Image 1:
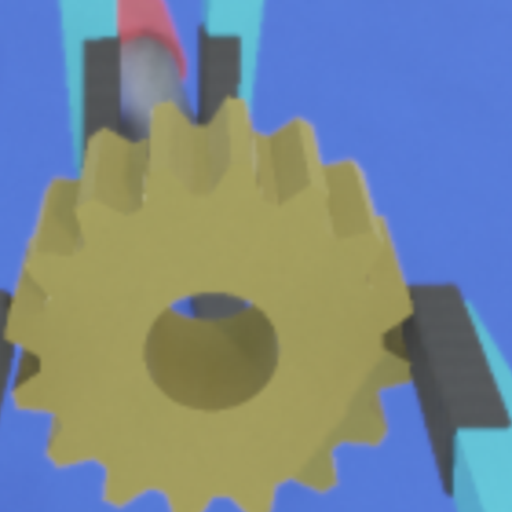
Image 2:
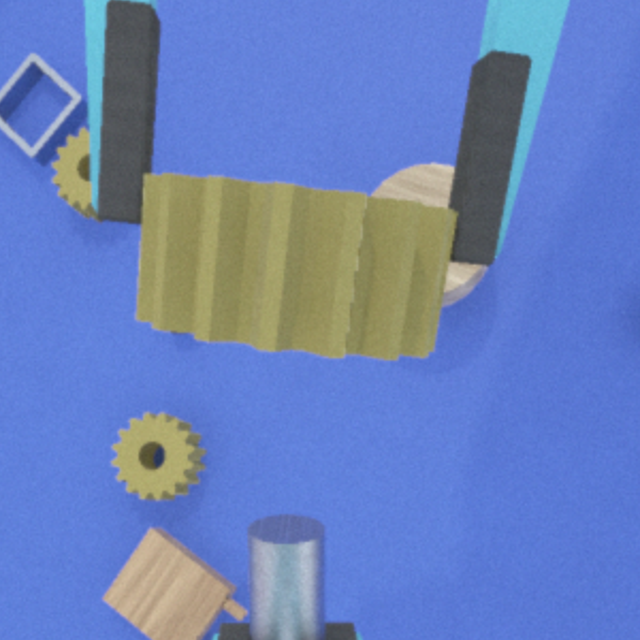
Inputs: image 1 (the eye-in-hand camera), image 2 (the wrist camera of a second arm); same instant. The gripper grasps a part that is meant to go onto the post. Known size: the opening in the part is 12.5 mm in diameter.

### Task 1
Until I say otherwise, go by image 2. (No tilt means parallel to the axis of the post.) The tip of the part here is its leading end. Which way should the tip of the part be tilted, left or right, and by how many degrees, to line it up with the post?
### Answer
Right, 7 degrees
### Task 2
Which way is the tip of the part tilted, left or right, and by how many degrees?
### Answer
Left, 7 degrees
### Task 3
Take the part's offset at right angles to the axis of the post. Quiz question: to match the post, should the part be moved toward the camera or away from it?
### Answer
Away from it
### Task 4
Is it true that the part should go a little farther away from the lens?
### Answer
Yes
